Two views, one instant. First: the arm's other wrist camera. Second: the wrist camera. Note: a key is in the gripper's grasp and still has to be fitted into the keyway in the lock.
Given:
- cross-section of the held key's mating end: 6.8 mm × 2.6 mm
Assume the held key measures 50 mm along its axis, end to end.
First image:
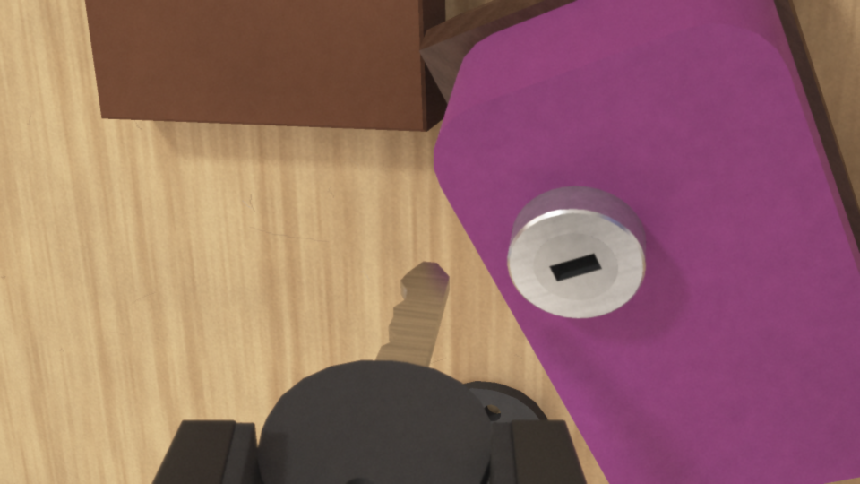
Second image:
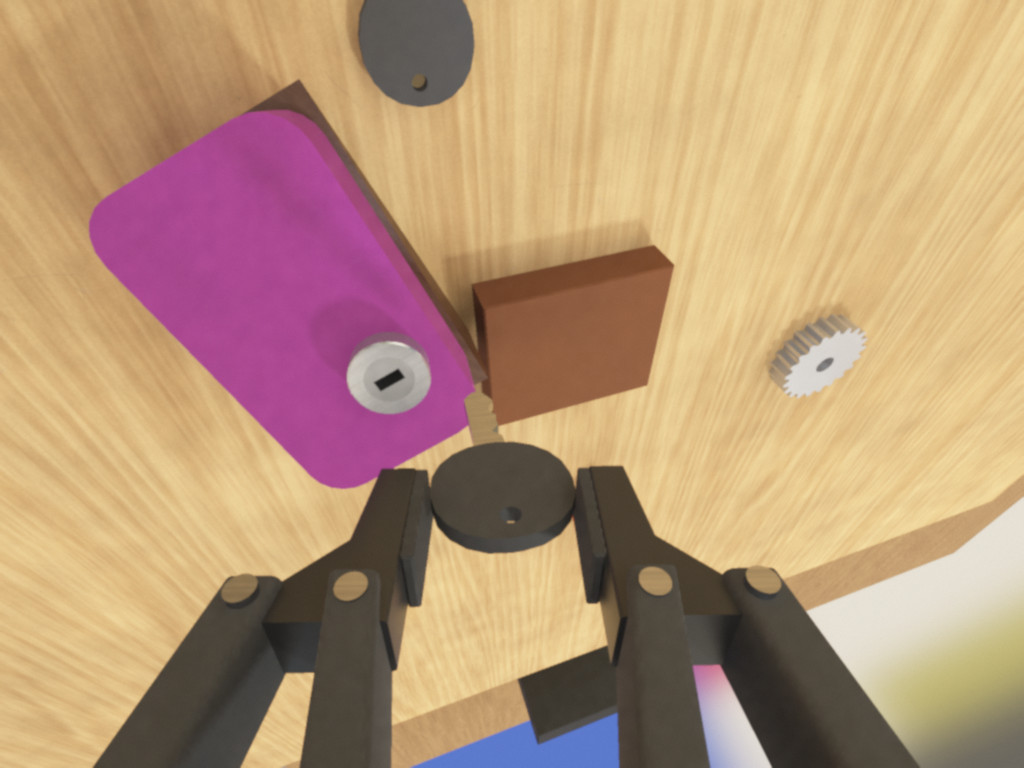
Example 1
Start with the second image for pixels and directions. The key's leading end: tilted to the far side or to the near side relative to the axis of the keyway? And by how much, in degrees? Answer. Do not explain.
near side, 1°
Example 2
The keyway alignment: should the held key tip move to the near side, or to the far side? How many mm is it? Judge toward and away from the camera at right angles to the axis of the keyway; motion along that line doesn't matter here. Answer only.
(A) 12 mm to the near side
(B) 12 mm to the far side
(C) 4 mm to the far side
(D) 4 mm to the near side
D
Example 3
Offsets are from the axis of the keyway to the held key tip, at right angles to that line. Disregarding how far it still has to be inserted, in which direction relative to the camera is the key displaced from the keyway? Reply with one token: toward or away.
away
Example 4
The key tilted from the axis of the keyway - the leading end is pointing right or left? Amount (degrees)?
left, 1°
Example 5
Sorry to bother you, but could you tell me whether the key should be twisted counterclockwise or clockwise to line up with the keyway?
Counterclockwise
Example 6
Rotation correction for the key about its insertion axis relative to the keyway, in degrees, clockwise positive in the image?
-27
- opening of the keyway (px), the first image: (575, 267)
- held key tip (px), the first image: (430, 268)
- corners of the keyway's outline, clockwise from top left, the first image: (548, 266), (594, 252), (602, 268), (557, 281)
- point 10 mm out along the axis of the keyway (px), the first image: (571, 309)
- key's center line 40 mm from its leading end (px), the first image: (369, 472)
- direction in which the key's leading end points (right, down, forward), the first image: [0.18, -0.57, 0.80]
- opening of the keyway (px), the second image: (389, 379)
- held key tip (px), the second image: (476, 396)
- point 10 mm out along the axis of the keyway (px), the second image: (388, 399)
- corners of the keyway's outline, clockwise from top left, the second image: (373, 382), (398, 368), (405, 377), (380, 391)
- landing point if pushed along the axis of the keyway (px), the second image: (472, 382)
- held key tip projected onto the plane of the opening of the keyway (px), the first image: (438, 238)
